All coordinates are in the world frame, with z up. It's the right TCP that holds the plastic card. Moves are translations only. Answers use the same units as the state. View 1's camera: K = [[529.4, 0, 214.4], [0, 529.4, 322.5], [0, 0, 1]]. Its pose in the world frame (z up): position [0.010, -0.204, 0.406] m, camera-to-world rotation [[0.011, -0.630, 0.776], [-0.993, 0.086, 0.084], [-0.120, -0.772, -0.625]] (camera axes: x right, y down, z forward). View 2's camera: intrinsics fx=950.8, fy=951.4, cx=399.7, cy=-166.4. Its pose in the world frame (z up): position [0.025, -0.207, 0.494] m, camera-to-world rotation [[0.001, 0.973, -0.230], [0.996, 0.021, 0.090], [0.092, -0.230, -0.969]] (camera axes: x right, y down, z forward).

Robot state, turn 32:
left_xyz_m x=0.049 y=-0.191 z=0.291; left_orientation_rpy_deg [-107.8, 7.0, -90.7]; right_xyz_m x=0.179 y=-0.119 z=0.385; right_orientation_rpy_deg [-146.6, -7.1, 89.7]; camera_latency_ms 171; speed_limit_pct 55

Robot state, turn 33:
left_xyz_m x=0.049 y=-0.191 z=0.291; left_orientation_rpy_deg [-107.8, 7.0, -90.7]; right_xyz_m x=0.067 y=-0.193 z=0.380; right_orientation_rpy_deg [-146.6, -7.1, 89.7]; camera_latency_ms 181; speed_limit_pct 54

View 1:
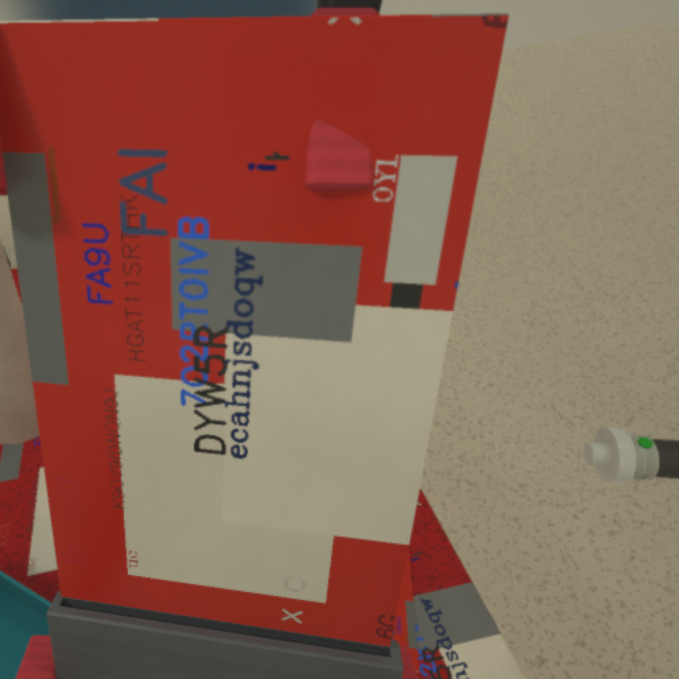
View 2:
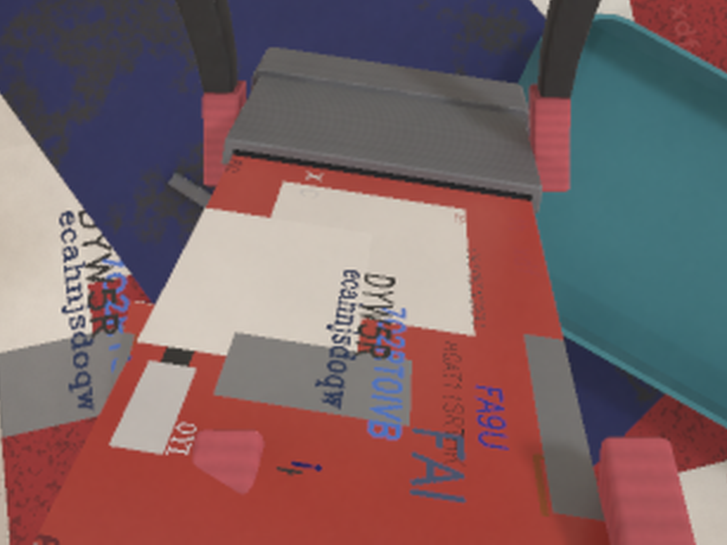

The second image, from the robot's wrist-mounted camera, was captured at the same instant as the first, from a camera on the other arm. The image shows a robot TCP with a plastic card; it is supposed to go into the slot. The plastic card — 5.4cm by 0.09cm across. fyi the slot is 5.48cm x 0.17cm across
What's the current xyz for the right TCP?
x=0.067 y=-0.193 z=0.380

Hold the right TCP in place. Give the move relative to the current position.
x=0.000 y=0.000 z=0.000
